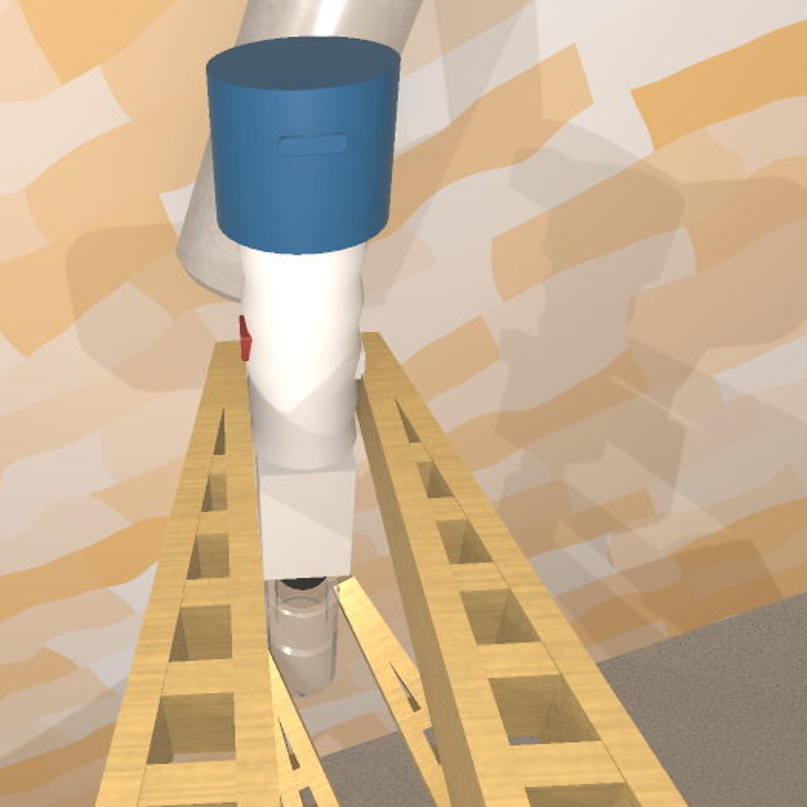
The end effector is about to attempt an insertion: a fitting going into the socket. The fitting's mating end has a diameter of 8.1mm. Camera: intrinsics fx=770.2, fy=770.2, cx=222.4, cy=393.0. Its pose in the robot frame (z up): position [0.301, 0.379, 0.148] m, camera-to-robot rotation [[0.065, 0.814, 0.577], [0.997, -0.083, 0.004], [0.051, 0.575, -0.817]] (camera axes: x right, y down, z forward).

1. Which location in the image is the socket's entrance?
(301, 584)
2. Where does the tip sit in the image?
(301, 569)
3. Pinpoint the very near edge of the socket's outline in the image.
(301, 606)
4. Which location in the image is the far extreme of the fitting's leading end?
(301, 549)
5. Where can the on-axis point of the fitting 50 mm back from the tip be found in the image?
(301, 280)
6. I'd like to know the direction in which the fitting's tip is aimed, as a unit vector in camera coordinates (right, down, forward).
[0.06, 0.79, 0.61]
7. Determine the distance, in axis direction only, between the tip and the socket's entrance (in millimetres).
3.6 mm
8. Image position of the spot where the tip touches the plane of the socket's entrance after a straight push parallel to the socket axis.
(301, 584)
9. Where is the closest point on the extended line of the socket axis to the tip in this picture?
(301, 569)
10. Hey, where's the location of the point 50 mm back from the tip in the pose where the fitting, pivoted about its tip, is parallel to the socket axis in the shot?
(301, 280)
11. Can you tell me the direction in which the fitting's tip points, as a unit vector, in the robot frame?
[1.00, 0.00, -0.04]
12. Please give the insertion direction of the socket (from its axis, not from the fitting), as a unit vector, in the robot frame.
[1.00, 0.00, -0.04]
